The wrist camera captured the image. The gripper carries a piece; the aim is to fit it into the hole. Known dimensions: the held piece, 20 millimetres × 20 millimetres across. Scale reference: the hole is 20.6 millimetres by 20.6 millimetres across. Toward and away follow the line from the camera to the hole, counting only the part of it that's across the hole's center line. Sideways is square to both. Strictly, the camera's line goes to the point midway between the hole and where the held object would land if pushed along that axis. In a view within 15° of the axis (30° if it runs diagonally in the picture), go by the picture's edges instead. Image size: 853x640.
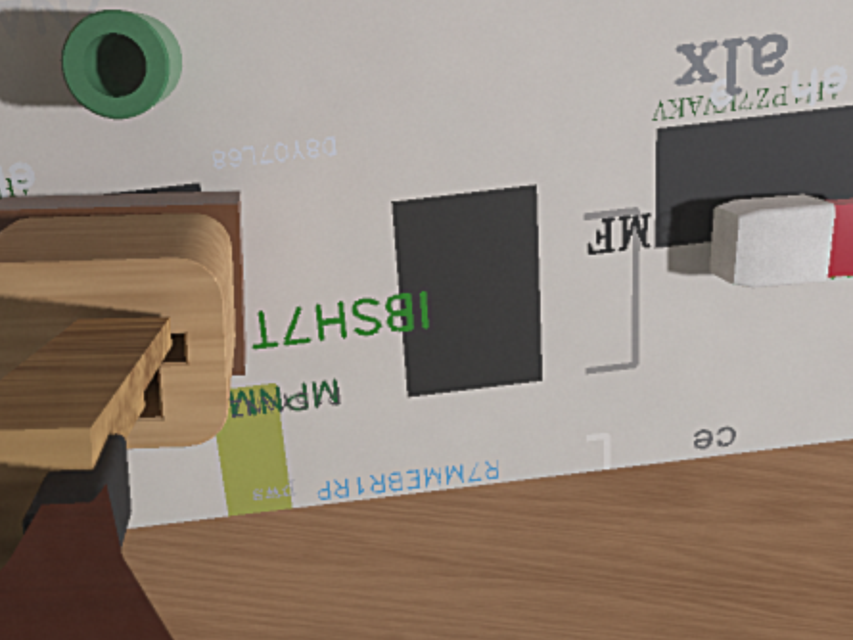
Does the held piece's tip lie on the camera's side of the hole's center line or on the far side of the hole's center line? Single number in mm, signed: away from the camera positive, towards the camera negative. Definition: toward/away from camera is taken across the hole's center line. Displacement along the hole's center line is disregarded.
-4
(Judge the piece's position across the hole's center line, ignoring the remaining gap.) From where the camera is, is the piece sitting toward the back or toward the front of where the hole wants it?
front
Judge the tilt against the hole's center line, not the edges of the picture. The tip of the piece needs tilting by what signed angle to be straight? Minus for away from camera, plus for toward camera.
+8°
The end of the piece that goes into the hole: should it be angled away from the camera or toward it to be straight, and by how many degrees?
Toward the camera, 8°
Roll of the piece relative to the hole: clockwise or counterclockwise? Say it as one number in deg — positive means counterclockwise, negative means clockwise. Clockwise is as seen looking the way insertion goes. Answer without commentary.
0
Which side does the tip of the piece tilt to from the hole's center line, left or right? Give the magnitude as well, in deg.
5 degrees right
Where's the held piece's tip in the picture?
[126, 362]
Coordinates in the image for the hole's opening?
[140, 378]
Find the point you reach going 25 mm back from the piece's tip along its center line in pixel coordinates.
[98, 399]
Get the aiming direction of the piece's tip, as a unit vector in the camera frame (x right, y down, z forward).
[-0.02, -0.09, 1.00]
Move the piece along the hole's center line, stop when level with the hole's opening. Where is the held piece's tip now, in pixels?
[129, 356]
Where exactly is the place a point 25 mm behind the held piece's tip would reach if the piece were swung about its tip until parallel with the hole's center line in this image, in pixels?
[102, 420]
